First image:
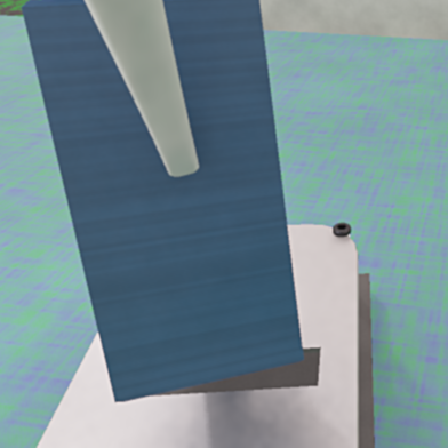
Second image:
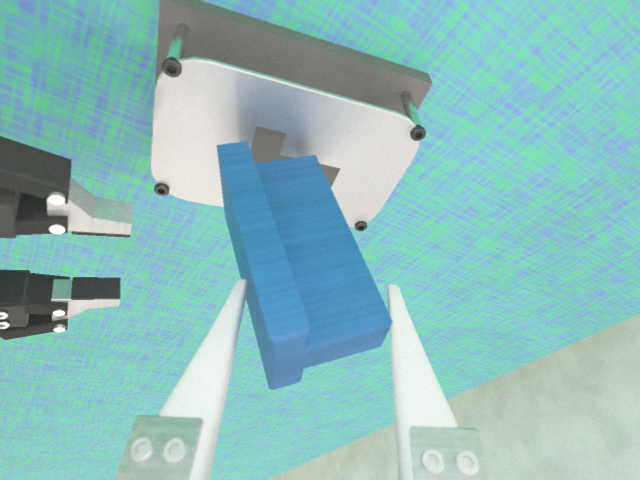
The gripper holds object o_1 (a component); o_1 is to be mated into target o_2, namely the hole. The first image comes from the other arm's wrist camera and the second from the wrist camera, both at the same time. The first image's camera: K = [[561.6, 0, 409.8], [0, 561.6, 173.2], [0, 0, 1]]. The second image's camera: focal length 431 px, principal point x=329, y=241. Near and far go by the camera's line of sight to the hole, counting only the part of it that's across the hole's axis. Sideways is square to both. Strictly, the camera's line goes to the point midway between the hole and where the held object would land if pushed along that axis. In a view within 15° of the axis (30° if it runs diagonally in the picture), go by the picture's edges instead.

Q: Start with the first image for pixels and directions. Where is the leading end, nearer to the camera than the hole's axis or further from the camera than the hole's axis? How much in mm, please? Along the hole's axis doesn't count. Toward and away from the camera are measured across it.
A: 9 mm nearer
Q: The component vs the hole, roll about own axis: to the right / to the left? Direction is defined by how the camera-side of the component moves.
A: right
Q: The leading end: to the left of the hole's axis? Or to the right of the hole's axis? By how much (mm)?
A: 9 mm left
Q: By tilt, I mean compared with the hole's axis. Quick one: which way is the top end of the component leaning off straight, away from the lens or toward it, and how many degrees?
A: Away from the lens, 15°
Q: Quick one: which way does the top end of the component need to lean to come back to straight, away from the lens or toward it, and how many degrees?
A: Toward the lens, 15°
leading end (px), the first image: x=215, y=338
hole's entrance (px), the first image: x=249, y=330
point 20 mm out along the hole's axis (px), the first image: x=238, y=274
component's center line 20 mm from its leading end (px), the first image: x=203, y=265
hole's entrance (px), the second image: x=291, y=173
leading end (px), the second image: x=268, y=174
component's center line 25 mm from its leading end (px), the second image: x=284, y=218
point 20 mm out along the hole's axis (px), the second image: x=292, y=205
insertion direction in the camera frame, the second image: [-0.07, -0.78, 0.62]
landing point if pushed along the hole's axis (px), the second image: x=268, y=159
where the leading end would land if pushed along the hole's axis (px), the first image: x=221, y=364
